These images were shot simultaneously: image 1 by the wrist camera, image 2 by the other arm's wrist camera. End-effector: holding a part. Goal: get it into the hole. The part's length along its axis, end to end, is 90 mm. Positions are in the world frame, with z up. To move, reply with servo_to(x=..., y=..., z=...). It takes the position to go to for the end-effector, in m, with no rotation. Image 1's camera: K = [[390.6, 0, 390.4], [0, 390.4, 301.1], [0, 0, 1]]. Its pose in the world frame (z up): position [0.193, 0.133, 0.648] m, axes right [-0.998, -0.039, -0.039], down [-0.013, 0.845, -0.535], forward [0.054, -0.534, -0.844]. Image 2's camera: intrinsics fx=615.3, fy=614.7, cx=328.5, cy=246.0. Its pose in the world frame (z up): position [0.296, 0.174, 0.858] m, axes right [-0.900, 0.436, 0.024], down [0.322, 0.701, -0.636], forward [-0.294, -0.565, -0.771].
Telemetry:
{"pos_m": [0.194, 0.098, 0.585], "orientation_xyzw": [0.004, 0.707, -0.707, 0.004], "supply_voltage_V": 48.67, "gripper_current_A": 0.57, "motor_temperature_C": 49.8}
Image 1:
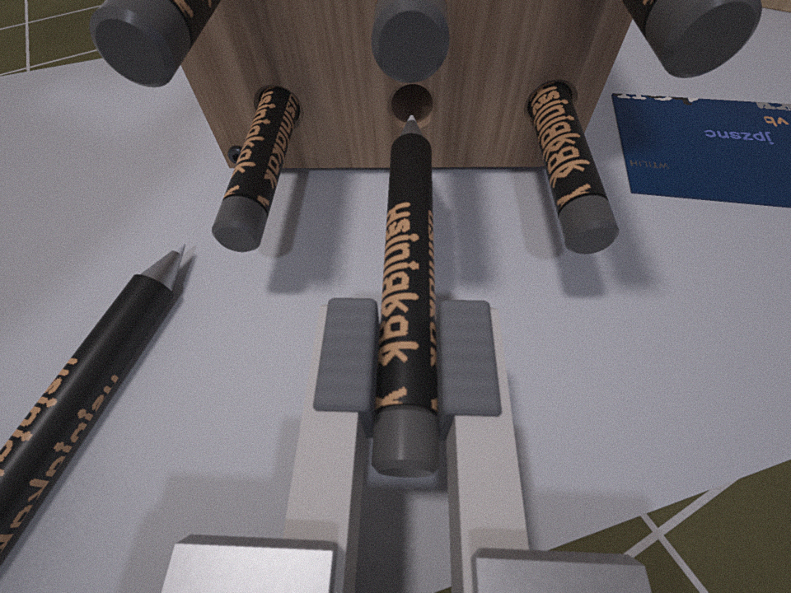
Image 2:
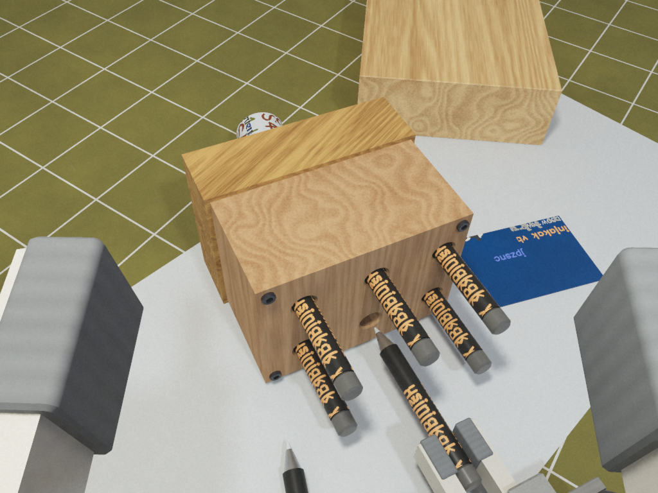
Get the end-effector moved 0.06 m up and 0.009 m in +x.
servo_to(x=0.203, y=0.098, z=0.645)

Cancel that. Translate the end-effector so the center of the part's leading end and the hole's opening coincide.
servo_to(x=0.194, y=0.093, z=0.585)
